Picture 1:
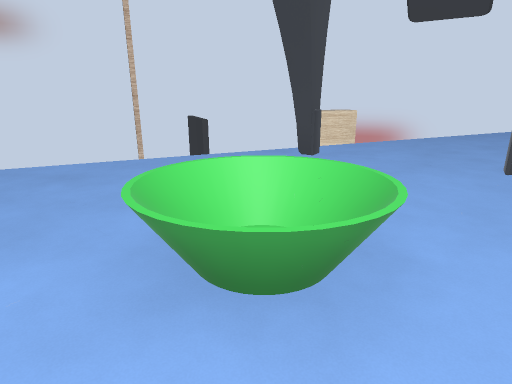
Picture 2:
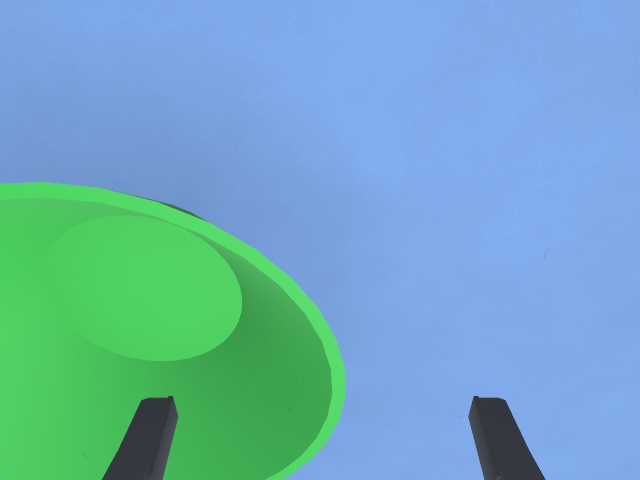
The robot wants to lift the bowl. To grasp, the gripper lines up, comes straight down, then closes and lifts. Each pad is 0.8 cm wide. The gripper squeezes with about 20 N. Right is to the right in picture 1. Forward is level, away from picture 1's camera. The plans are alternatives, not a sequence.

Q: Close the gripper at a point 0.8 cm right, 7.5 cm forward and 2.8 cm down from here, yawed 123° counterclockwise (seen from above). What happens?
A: A finger hits the bowl on the way in.

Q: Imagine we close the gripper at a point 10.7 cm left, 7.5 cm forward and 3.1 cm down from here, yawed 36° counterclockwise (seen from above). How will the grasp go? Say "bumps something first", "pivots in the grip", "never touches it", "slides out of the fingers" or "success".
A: bumps something first
